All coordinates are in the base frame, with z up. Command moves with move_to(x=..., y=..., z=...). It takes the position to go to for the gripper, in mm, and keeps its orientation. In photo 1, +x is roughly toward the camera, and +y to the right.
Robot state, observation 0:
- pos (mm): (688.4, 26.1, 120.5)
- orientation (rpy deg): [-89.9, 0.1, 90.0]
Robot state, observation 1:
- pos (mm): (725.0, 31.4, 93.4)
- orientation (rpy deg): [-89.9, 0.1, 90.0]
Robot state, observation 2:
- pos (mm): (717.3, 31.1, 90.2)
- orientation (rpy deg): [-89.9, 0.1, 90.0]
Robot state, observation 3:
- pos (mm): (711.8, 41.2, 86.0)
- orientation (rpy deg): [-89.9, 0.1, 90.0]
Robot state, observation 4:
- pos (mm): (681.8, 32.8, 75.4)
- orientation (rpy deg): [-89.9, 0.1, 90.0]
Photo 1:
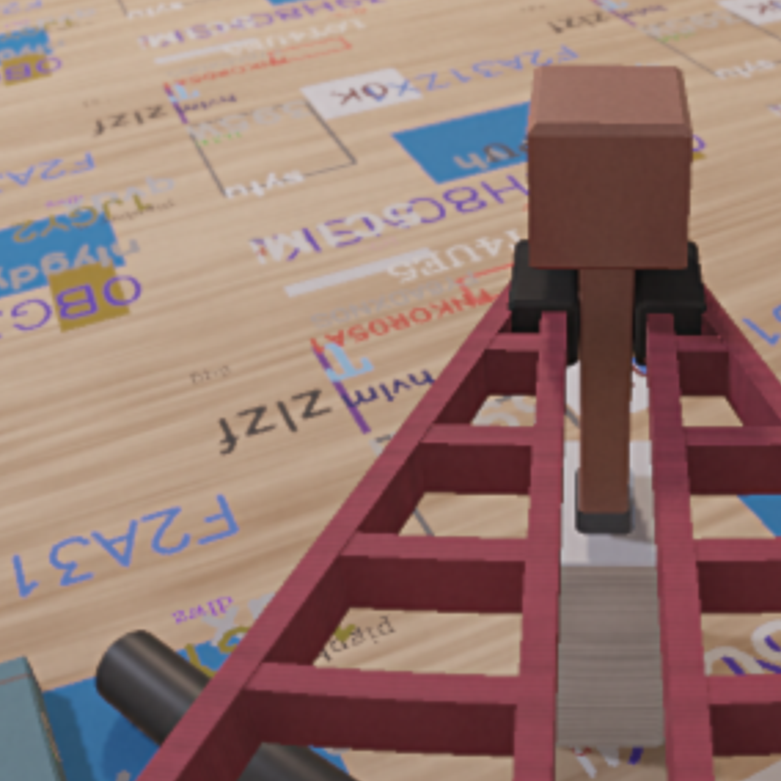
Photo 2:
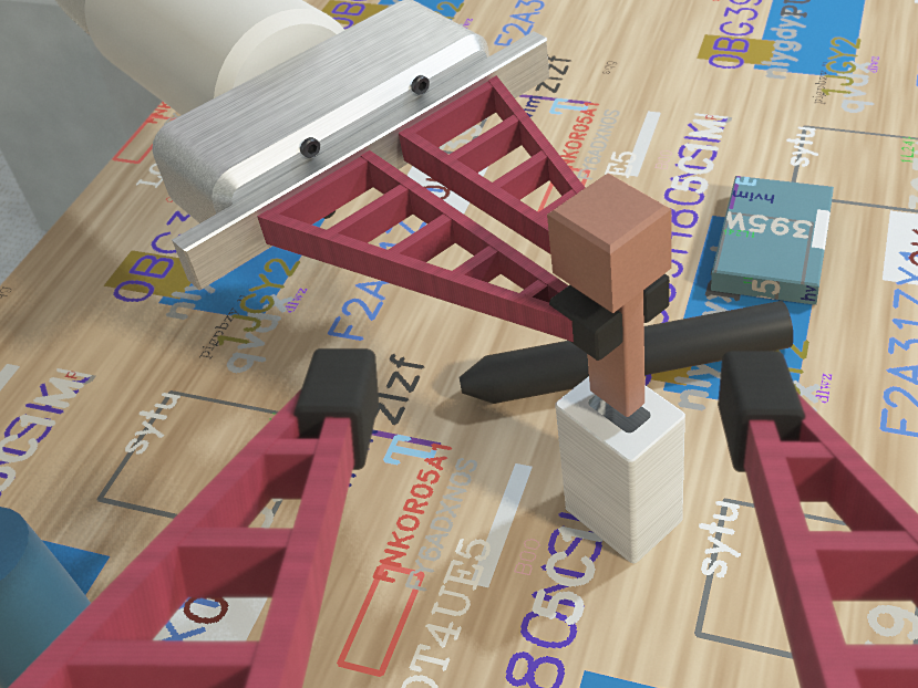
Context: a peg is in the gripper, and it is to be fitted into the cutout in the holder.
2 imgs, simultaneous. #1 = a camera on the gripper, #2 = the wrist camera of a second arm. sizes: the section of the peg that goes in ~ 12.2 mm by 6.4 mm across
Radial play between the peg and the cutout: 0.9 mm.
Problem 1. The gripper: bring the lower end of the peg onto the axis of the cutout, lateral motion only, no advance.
move_to(x=681.1, y=33.0, z=75.4)
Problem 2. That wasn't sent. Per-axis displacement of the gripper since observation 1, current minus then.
(-43.2, 1.4, -18.0)
